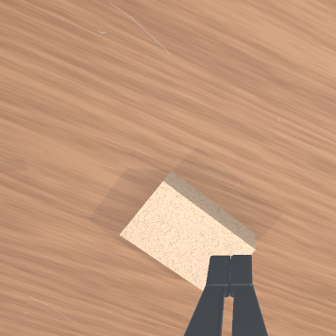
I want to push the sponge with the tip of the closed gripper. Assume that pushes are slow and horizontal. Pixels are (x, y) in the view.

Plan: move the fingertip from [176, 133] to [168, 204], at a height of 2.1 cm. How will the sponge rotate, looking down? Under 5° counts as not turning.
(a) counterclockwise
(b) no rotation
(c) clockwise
a
